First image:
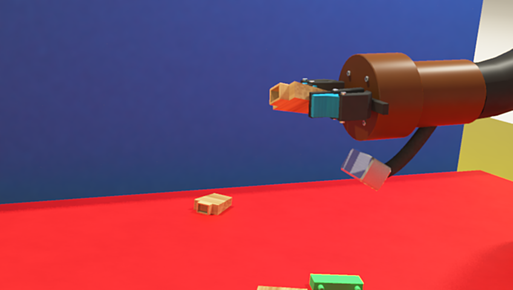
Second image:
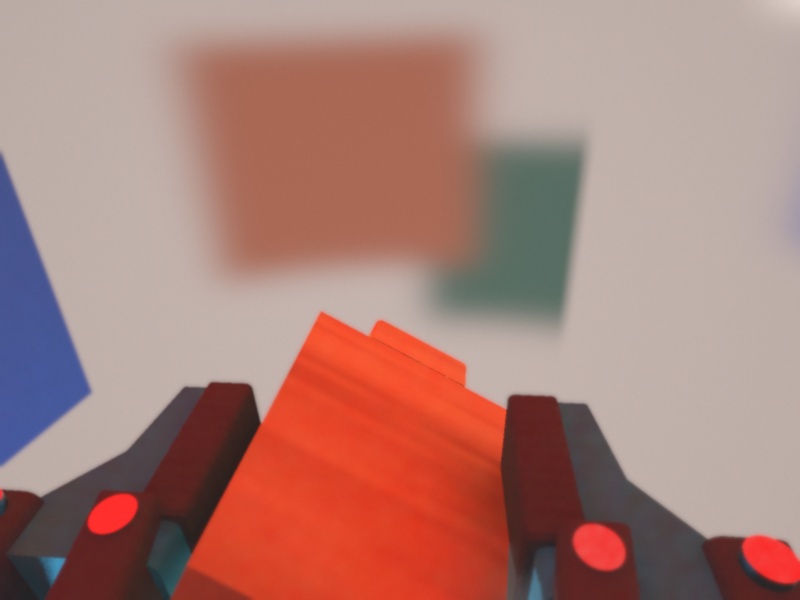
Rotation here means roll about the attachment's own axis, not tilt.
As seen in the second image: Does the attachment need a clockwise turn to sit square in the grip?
No
